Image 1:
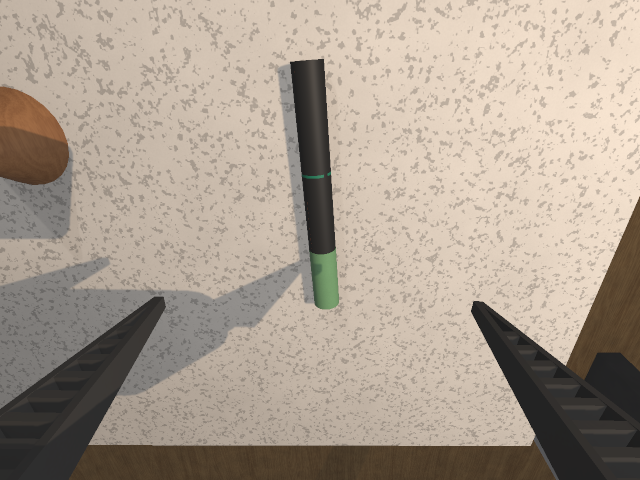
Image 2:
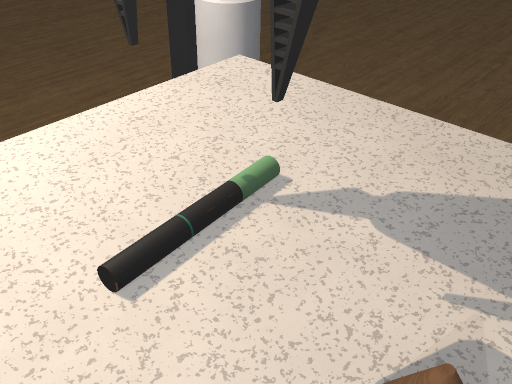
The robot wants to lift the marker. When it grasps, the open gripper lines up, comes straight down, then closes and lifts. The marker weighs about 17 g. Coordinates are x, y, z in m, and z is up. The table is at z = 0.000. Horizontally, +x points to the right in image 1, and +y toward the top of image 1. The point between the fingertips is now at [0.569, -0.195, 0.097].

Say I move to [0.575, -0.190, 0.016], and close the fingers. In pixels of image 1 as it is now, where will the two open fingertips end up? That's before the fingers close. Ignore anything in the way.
[236, 202] and [426, 205]

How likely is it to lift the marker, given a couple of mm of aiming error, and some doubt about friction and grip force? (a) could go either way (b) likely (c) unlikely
c

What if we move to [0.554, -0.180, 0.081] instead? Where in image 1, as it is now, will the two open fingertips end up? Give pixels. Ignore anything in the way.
[132, 241] and [419, 245]

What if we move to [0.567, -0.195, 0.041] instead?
[208, 230] and [423, 233]

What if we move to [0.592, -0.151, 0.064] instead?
[241, 148] and [525, 152]

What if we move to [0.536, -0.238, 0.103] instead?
[94, 403] and [367, 407]

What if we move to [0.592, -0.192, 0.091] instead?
[235, 283] and [532, 288]

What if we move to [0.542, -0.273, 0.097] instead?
[140, 446] and [375, 449]

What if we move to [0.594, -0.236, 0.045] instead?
[269, 304] and [465, 307]

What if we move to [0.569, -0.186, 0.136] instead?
[85, 379] and [547, 385]
